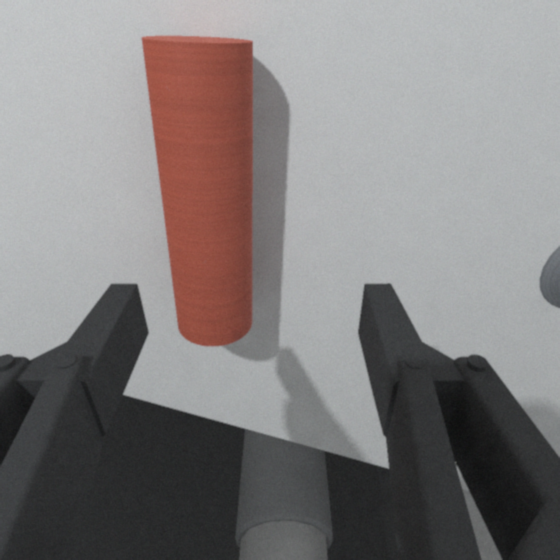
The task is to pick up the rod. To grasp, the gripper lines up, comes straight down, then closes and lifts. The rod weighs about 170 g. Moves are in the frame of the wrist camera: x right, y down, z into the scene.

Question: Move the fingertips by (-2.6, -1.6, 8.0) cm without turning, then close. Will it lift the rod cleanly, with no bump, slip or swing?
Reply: Yes

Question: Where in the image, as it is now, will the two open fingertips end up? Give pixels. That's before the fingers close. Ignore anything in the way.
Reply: (144, 268) and (281, 268)

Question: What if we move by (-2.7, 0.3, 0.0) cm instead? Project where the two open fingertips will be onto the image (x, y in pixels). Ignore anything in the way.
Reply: (63, 318) and (280, 318)

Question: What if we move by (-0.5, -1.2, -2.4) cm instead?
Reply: (96, 273) and (358, 273)

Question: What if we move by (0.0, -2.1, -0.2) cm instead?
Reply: (141, 246) and (361, 246)

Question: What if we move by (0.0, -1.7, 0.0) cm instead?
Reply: (143, 257) and (360, 257)

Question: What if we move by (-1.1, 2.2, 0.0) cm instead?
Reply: (111, 375) and (328, 375)

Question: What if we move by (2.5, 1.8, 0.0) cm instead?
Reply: (217, 361) and (434, 361)

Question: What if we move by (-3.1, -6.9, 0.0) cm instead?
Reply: (50, 105) and (267, 104)

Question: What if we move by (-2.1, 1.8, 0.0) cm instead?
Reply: (80, 364) and (297, 364)
